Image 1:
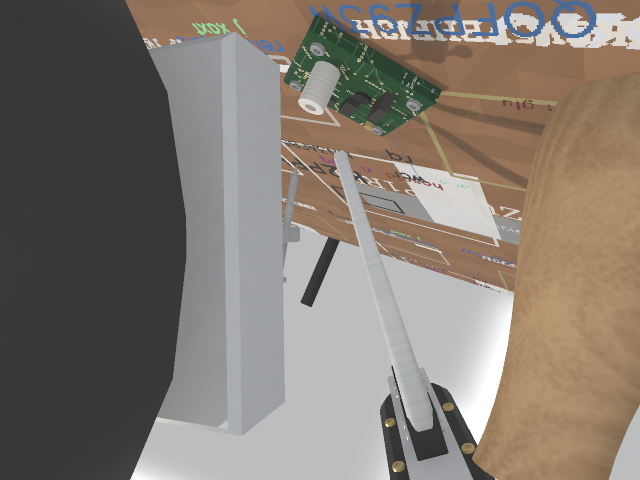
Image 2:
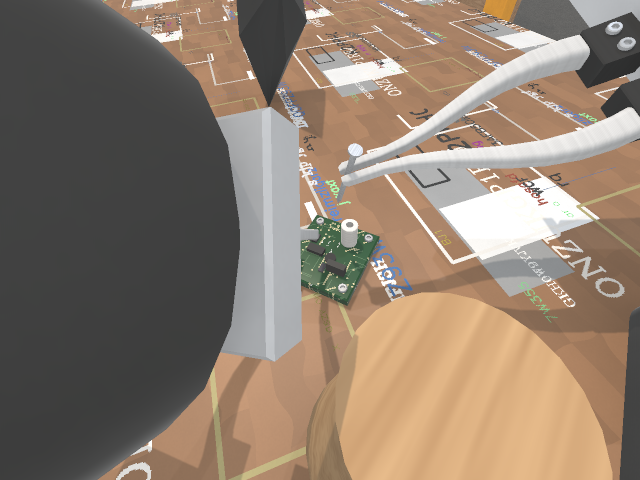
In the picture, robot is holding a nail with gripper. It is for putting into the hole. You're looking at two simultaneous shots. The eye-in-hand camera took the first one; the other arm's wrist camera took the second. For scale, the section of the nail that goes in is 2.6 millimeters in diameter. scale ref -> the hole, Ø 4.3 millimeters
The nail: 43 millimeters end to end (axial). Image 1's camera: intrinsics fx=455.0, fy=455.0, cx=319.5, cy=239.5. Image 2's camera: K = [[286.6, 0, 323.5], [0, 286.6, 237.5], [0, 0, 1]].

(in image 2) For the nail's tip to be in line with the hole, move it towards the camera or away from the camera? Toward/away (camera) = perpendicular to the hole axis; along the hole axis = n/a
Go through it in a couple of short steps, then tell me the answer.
Image 2: leading end at [337, 202], hole at [349, 224]
Image 1: leading end at [296, 166], hole at [310, 107]
Let g be the gap along the axis, d the offset away from image 2's camera, and s the offset to the right in image 2
s ≈ -6.7 mm
In image 2 it looks 11.2 mm out along the axis: 0.65 g + 0.76 d + 0.02 s = 11.2
In image 1 it looks 20.4 mm out along the axis: 0.93 g + 0.12 d - 0.36 s = 20.4
Solving: g = 19.6 mm, d = -1.8 mm
So: Away

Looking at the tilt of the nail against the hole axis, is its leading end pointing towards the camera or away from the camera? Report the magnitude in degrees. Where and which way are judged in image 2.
17° away

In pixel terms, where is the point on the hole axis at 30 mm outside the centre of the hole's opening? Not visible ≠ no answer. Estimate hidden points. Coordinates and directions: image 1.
[275, 183]

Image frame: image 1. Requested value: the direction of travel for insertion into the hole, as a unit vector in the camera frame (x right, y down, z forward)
[0.39, -0.91, 0.14]

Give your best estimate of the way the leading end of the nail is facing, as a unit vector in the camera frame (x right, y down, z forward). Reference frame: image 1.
[0.13, -0.93, 0.35]

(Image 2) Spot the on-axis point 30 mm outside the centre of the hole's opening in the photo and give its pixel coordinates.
[351, 184]

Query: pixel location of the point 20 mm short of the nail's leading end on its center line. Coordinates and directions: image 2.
[344, 181]

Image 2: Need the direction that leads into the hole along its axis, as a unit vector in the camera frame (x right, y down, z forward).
[0.04, 0.62, 0.78]

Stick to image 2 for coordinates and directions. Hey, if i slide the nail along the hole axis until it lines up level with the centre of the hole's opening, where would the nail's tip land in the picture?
[338, 227]

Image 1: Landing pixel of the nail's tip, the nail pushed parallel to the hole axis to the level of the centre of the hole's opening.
[318, 118]

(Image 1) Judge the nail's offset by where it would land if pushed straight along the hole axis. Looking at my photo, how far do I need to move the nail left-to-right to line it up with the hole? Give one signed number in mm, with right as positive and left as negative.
-4.0 mm

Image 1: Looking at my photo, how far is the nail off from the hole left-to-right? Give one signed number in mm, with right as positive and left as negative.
+4.0 mm
